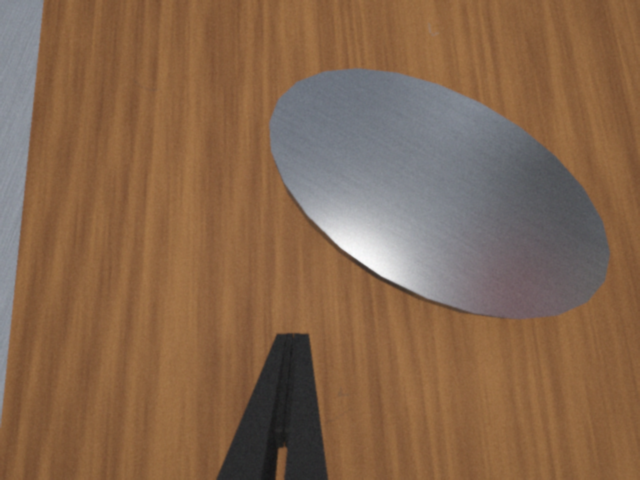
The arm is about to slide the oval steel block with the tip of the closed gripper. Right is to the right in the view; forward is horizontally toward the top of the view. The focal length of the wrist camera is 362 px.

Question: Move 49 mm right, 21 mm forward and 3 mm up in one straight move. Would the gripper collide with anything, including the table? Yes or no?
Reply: Yes

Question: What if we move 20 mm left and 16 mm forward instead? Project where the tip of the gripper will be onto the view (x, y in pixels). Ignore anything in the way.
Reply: [235, 289]

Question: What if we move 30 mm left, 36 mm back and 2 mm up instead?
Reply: [191, 463]
